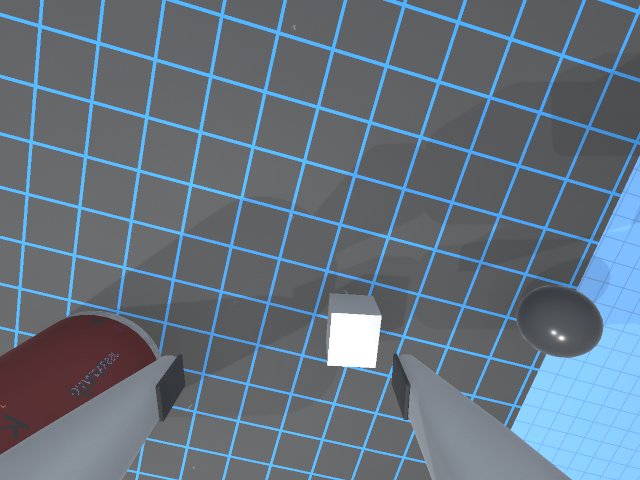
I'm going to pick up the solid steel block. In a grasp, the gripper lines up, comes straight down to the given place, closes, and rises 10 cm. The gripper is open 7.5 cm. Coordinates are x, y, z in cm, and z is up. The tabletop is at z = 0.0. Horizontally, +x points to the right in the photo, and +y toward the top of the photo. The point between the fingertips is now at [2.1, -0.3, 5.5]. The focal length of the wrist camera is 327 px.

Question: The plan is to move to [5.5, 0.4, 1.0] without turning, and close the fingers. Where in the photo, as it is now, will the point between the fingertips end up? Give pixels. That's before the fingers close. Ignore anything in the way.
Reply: [365, 300]

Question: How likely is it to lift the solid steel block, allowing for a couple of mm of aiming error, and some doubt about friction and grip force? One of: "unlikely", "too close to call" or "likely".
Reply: too close to call

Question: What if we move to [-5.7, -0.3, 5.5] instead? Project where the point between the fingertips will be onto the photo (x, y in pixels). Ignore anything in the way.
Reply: [71, 370]

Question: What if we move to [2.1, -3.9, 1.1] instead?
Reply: [297, 380]

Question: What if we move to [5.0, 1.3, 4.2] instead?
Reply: [366, 312]
